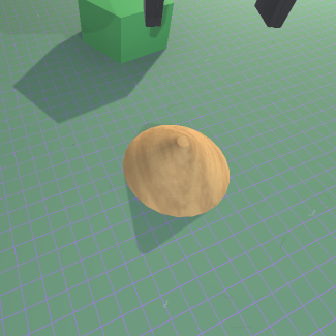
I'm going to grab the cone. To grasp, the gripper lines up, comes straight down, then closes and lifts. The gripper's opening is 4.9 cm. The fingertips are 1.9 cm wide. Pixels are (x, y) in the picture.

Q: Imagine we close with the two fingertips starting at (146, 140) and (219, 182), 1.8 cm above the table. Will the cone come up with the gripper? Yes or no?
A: No
